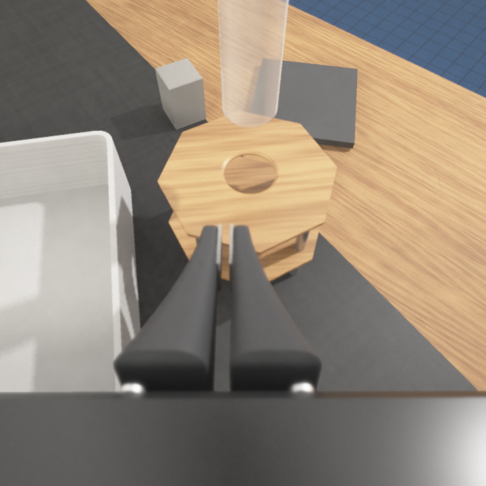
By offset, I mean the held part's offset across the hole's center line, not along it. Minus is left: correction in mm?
0.8 mm
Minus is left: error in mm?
-0.8 mm
